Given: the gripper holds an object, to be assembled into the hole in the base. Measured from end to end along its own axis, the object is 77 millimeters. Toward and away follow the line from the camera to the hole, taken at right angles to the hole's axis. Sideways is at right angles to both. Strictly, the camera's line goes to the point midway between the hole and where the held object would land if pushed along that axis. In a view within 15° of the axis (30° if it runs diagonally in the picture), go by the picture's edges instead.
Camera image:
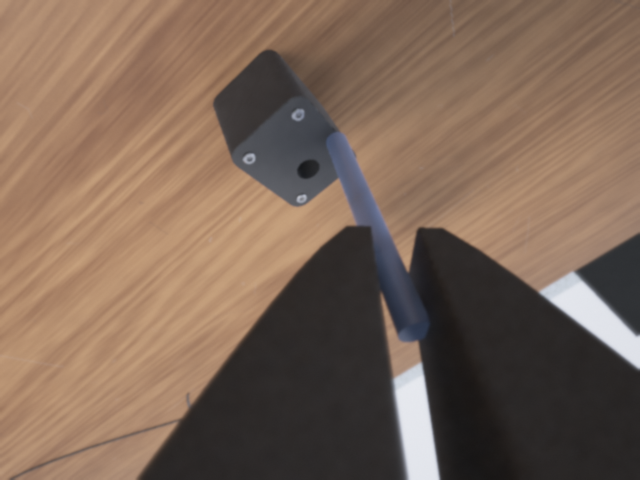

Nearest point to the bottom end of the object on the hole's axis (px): (310, 173)
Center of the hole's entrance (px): (308, 169)
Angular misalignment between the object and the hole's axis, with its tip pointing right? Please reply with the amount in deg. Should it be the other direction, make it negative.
7
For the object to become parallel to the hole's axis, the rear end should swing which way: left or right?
Right
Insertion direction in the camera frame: [-0.36, -0.73, 0.58]
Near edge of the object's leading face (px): (332, 133)
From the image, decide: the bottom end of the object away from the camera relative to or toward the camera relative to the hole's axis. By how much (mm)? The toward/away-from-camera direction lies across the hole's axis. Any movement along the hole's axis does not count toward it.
Toward, 6 mm
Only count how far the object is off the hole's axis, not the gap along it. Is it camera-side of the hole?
Yes.
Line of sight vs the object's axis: 32°
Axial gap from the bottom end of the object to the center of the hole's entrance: 2 mm
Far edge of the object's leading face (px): (340, 149)
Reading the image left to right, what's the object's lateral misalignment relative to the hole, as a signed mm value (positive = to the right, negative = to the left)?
+14 mm
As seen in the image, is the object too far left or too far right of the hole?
Too far right
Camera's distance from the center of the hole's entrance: 13.9 cm
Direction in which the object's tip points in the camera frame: [-0.19, -0.69, 0.70]
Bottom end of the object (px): (336, 141)
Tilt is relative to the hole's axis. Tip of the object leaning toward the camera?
No
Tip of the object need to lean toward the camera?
Yes
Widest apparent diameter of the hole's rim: 24 px
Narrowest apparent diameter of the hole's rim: 18 px
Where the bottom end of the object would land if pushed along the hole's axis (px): (333, 137)
